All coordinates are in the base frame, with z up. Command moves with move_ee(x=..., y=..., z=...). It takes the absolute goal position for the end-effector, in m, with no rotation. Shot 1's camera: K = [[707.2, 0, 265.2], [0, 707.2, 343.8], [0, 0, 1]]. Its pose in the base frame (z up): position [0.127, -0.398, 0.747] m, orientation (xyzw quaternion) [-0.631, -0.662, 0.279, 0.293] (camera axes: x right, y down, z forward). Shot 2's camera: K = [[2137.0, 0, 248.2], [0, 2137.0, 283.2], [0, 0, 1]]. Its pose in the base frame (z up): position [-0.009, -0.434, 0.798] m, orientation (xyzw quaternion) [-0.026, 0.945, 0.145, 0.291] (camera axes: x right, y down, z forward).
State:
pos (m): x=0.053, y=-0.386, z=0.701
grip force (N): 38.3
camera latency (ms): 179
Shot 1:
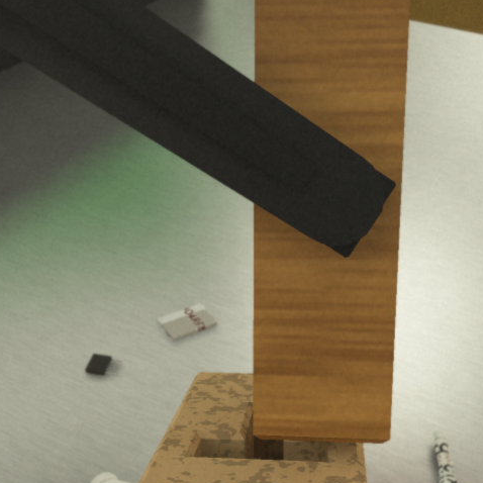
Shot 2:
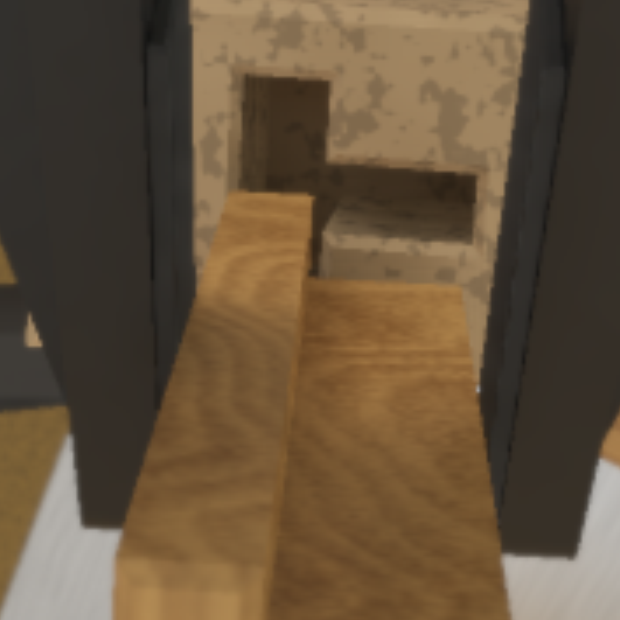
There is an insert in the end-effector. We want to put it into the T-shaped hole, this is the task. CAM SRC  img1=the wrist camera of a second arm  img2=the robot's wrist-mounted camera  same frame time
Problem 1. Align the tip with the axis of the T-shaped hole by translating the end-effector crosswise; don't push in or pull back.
move_ee(x=0.052, y=-0.393, z=0.700)
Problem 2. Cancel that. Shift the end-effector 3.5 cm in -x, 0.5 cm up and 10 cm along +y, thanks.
move_ee(x=0.018, y=-0.286, z=0.706)
